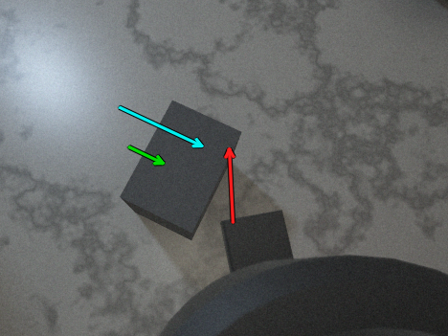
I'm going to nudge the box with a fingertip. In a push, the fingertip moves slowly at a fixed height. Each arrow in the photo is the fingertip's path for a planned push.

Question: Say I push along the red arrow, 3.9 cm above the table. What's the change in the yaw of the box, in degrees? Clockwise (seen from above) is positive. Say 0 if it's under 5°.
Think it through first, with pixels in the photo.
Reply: The push goes from (232, 222) to (229, 149).
In the photo, it goes mostly up.
The center of mass is at (182, 176).
The push's line passes right of the center of mass.
Pushing up, right of the center of mass, turns it counterclockwise.
Answer: -15
